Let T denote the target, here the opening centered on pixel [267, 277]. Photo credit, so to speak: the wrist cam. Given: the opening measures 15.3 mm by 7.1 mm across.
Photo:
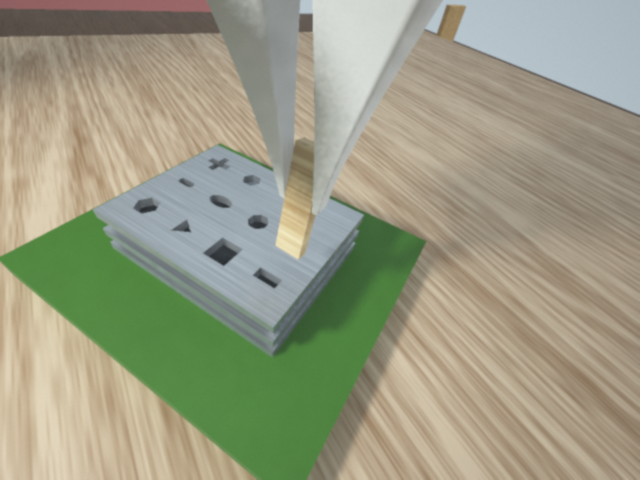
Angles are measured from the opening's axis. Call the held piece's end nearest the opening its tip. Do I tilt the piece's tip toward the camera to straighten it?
No.
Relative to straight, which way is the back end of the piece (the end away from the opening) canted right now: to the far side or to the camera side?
Far side
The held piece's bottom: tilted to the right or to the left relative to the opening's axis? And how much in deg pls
7 deg left
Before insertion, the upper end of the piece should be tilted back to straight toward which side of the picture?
Left
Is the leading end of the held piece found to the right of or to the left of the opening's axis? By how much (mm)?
11.5 mm right
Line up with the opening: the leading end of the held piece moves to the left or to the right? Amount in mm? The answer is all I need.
11.5 mm left
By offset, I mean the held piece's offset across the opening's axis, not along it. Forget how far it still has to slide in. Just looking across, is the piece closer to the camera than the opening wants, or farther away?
farther away
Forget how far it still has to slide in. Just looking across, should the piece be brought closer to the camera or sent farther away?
closer
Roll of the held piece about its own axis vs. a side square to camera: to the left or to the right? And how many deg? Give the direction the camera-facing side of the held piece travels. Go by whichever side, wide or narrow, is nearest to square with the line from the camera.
28 deg left
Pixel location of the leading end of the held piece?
(290, 250)
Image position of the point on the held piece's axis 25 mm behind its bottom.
(299, 210)
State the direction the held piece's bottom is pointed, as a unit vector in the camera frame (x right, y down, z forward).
[-0.23, 0.77, 0.60]
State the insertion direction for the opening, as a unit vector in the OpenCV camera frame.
[-0.13, 0.69, 0.72]
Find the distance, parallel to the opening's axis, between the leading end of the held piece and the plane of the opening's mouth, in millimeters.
21.2 mm
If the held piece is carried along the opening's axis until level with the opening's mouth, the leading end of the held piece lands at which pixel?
(288, 275)
